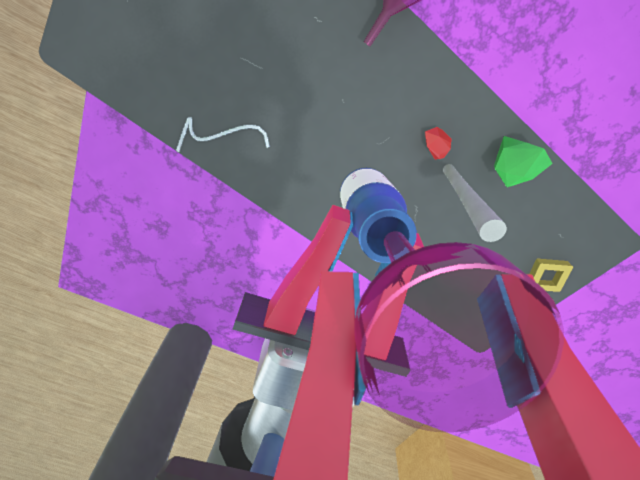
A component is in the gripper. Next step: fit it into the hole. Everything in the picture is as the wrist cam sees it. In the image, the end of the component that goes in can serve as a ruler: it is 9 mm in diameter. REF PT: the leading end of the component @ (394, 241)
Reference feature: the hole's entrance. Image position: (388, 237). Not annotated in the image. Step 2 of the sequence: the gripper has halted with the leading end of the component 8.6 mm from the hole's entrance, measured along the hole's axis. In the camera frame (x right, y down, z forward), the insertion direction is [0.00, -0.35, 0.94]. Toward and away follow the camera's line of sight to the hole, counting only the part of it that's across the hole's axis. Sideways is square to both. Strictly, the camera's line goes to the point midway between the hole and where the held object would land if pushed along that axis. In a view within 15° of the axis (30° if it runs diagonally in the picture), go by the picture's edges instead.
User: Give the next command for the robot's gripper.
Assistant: It's lined up and straight, so slide it straight in.
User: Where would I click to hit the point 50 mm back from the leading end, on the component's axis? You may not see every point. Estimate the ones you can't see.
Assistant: (443, 325)
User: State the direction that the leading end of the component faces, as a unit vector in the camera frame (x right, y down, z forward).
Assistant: [-0.01, -0.34, 0.94]
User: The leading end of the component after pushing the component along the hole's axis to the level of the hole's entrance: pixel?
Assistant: (389, 233)
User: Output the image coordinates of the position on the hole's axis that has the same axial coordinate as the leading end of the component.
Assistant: (392, 245)
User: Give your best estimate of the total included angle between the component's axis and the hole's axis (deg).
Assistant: 0.4 degrees
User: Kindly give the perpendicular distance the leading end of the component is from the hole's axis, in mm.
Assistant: 1.6 mm
